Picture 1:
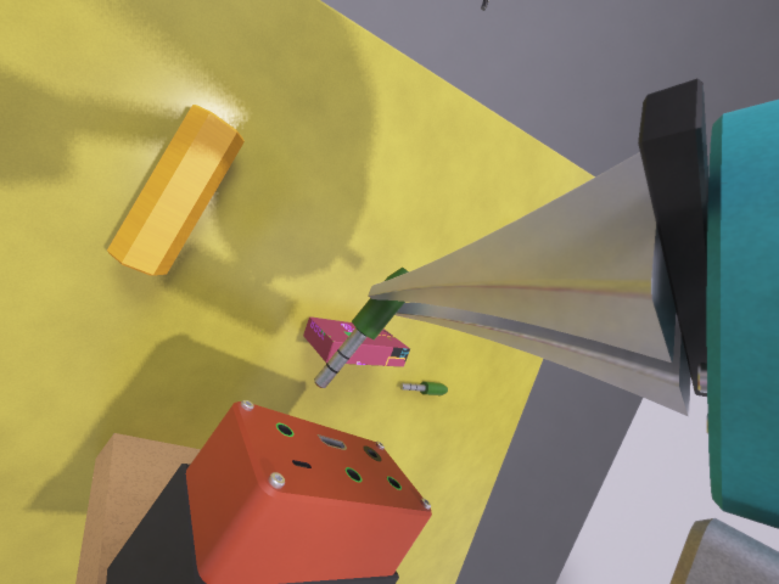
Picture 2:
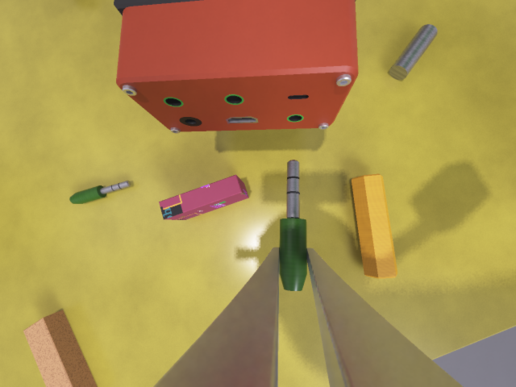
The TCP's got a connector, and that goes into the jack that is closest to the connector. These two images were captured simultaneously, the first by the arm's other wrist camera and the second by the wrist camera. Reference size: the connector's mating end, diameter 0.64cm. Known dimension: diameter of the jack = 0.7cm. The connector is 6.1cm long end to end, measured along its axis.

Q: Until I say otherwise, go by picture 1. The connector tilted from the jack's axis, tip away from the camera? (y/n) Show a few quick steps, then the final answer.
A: If it were straight, the connector would be seen about 75° from end-on
It's seen about 70° from end-on
Its tail end leans 75 - 70 = 5° toward the camera, so its tip points away from the camera
So: yes
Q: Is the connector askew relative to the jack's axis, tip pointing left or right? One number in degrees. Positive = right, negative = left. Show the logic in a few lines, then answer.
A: Tip at (318, 384)
30 mm back along its center line: (363, 330)
If it were straight, that would be at (359, 326)
The difference has a component of 5.4 px right
At about 2.33 px/mm, that's 5.4 / 2.33 = 2.3 mm
Its tail end leans asin(2.3 / 30) = 4° that way, so its tip points left
So: -4
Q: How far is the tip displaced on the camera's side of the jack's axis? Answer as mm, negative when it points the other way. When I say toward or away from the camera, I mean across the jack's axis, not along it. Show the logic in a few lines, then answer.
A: Picture 1: tip at (318, 384), jack at (284, 429)
Picture 2: tip at (293, 161), jack at (295, 118)
Let g be the gap along the axis, d the offset away from picture 1's camera, and s the offset to the right in picture 1
s ≈ 0.9 mm
In picture 1 it looks 21.5 mm out along the axis: 0.92 g + 0.39 d = 21.5
In picture 2 it looks -1.2 mm across the axis (right is positive): -0.67 d - 0.75 s = -1.2
Solving: g = 23.0 mm, d = 0.8 mm
So: -0.8
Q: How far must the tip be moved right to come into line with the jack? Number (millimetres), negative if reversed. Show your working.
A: Tip at (318, 384), jack at (284, 429)
Gap along the axis ≈ 23.1 mm
Pushed straight in, it lands at (287, 430)
Its miss has a component of 2.2 px right
Scale that way ≈ 2.37 px/mm
Offset = 2.2 / 2.37 = 0.9 mm
So: -0.9
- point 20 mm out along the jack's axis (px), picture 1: (312, 390)
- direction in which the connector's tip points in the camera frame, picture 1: [-0.63, 0.78, 0.02]
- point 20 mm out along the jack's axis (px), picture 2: (295, 155)
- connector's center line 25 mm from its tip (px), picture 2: (293, 209)
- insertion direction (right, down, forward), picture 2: [0.01, -0.99, 0.13]
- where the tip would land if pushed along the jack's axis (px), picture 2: (293, 118)
